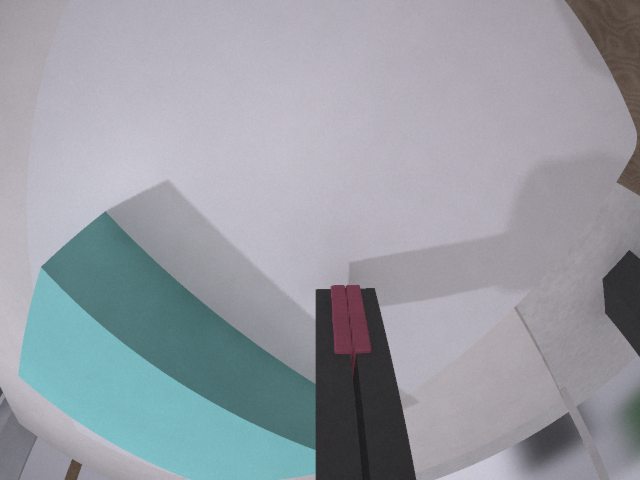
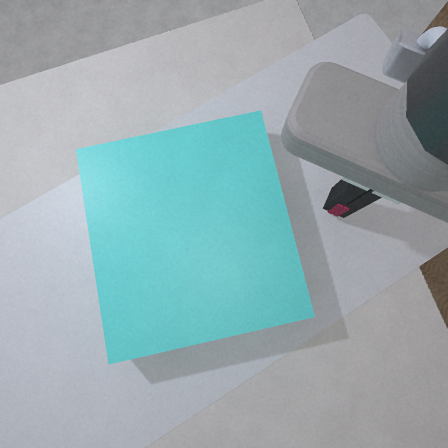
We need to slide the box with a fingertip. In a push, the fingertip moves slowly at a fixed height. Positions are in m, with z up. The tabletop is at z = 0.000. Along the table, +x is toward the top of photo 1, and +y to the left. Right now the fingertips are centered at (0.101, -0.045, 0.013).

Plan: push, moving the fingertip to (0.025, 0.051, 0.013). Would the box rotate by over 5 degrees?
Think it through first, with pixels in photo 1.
The push goes from (343, 309) to (183, 390).
In photo 1, it goes mostly left.
The center of mass is at (161, 408). Projected to the push's height, it's at (165, 397).
The push's line passes through the center of mass.
Pushing left, through the center of mass, slides it with almost no turn.
Answer: No
